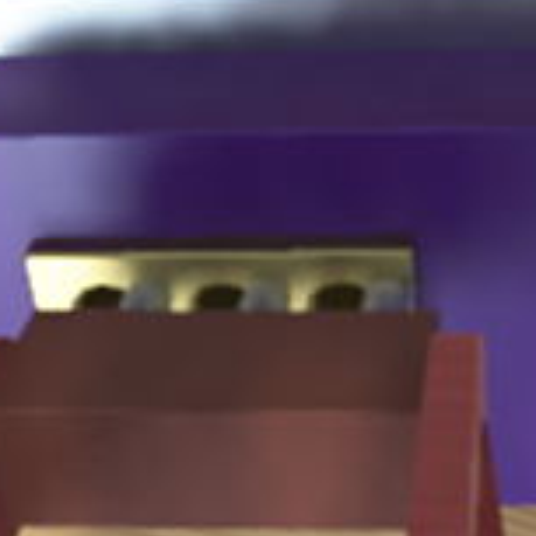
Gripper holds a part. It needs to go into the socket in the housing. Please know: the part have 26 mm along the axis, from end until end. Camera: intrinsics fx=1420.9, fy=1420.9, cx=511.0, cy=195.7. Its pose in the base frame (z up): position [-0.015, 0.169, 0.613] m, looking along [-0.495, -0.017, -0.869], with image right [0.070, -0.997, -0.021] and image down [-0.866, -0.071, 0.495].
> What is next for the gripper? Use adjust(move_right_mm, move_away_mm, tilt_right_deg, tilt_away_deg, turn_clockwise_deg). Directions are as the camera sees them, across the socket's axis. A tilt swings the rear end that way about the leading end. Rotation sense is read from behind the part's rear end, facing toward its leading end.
adjust(-3.5, 3.9, 1, 0, 0)
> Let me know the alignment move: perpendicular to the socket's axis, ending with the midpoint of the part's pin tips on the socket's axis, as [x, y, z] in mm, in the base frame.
[-2.7, 4.4, 0.0]
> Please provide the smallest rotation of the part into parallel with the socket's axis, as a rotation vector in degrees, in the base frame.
[1, 0, 0]
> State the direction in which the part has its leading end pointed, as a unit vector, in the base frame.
[0.00, -0.02, -1.00]
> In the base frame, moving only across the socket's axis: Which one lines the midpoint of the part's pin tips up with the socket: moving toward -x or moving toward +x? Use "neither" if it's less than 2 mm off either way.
-x
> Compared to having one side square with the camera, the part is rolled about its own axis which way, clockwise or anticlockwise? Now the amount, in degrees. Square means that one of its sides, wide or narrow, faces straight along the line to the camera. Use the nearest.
Anticlockwise, 22°
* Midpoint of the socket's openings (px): [225, 315]
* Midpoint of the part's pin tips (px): [268, 298]
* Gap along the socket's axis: 0.5 mm
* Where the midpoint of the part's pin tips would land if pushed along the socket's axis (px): [269, 295]
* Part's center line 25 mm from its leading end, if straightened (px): [218, 463]
